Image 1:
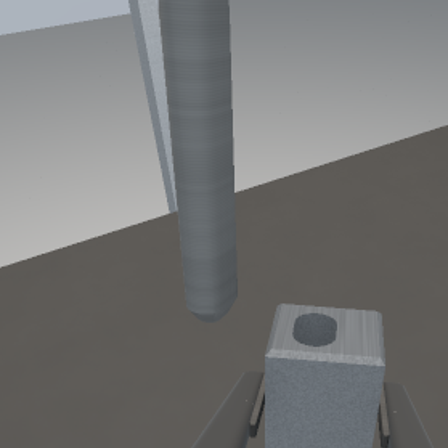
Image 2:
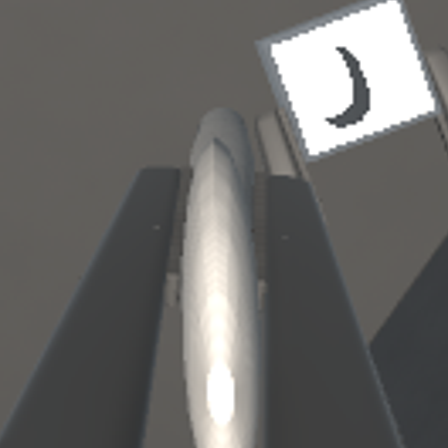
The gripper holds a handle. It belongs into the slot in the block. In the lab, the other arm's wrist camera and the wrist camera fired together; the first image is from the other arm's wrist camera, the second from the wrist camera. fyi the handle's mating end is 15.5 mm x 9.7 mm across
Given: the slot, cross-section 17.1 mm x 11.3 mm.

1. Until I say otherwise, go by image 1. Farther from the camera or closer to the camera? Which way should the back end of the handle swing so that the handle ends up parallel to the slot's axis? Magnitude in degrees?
0 deg

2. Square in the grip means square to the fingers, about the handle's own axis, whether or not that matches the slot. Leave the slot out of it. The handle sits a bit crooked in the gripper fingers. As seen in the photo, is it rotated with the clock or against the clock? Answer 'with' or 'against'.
against

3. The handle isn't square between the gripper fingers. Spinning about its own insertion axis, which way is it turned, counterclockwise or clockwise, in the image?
counterclockwise

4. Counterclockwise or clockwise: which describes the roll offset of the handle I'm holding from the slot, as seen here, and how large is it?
Clockwise, 19°.

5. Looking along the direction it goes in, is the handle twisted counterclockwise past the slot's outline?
No.

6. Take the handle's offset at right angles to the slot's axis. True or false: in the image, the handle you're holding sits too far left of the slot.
True

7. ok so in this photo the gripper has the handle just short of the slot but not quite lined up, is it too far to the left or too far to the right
too far to the left
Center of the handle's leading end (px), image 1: (213, 314)
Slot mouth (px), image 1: (315, 329)
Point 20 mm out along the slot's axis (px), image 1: (320, 255)
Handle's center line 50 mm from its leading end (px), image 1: (199, 89)
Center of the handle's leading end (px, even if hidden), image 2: (223, 144)
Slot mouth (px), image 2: (338, 86)
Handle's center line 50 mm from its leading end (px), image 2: (222, 172)
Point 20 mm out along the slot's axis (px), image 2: (349, 91)
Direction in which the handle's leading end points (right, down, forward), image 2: [0.05, -0.15, 0.99]
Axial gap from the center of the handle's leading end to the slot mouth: 3.3 mm
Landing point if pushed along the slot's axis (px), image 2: (223, 142)
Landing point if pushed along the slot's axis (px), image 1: (214, 325)

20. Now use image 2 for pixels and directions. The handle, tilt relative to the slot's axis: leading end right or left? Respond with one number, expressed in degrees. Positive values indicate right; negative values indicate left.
0
